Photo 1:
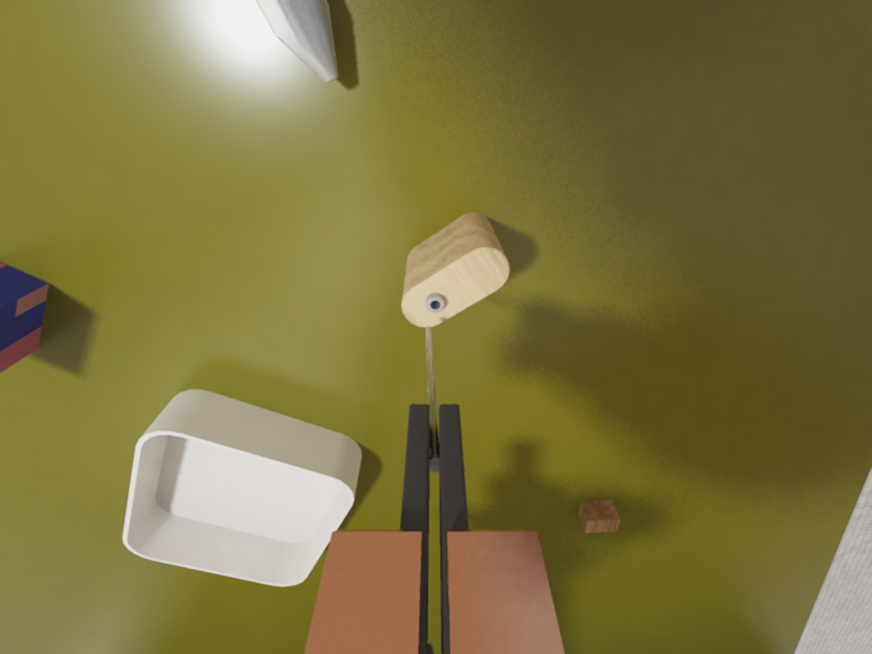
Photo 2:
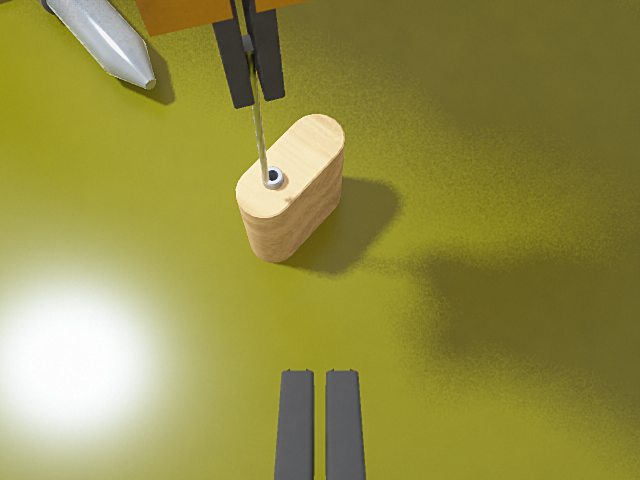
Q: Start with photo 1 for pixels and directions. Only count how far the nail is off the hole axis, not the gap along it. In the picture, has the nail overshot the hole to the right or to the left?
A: It has overshot to the left.
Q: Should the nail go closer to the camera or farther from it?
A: Closer
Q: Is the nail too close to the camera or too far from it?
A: Too far
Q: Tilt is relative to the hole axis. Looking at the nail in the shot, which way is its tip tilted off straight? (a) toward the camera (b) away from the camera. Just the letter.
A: b
